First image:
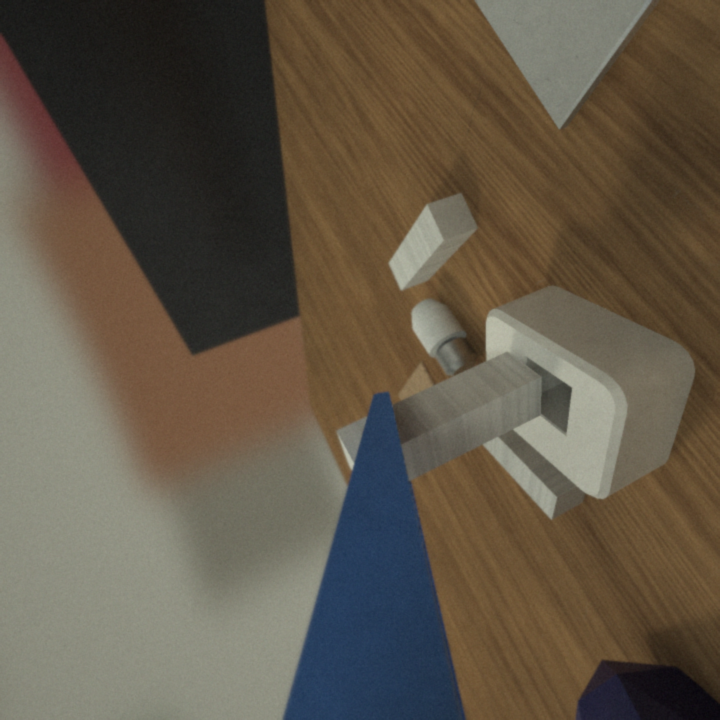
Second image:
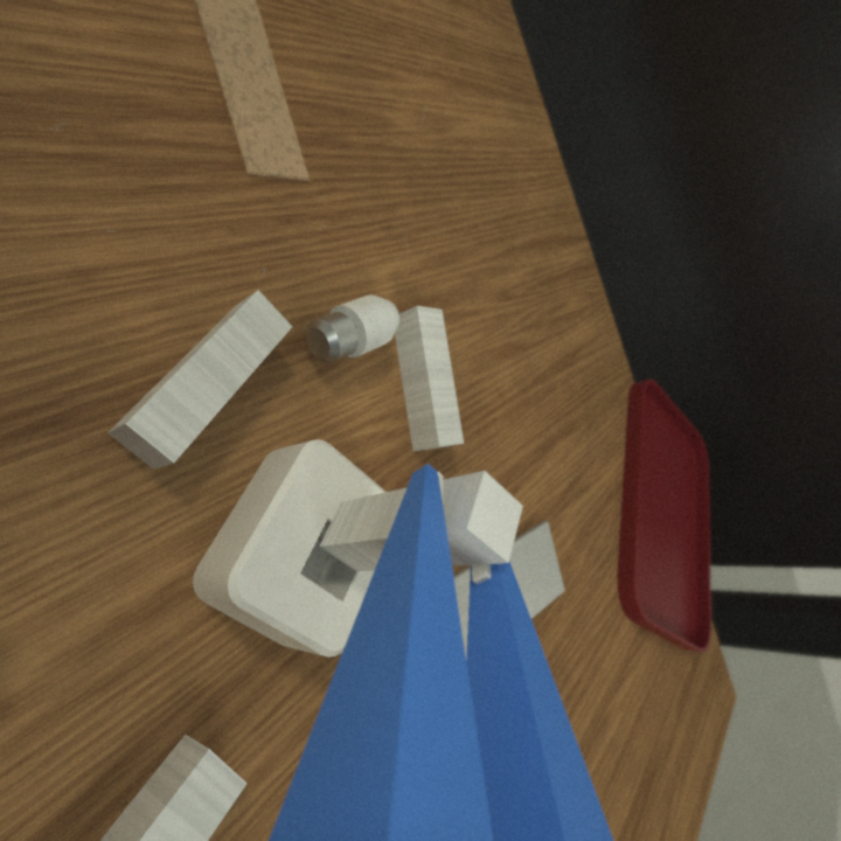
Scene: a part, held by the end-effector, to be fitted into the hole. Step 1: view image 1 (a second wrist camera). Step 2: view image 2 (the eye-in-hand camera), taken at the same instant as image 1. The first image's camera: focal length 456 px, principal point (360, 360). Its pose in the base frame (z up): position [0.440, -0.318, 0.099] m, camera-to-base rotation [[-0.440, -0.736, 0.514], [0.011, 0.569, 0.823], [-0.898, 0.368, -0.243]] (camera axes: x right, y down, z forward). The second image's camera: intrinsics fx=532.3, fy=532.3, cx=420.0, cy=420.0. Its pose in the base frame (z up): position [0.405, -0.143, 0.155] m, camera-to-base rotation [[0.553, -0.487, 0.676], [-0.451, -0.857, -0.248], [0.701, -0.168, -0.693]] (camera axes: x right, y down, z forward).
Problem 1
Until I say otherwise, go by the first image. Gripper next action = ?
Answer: Swing the part's tail end 4° closer to the camera, pivoting on its tip. Move the part 6 mm down in the image and 5 mm closer to the camera. Then push it straight in.
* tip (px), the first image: (524, 382)
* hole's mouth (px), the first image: (545, 395)
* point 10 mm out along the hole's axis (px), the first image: (516, 409)
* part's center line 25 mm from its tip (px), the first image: (451, 417)
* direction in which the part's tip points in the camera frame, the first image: [0.90, -0.39, 0.18]
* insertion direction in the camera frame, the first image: [0.90, -0.37, 0.24]
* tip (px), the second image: (348, 536)
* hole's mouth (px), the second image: (336, 560)
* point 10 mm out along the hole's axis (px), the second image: (357, 561)
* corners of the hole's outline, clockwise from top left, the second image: (328, 519), (367, 548), (344, 601), (301, 573)
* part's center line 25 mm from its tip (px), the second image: (403, 529)
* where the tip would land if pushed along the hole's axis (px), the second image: (347, 536)
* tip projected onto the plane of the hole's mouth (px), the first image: (526, 381)
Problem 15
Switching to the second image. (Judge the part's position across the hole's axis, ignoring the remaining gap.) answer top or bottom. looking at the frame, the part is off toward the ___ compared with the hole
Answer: top
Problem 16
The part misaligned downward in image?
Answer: No
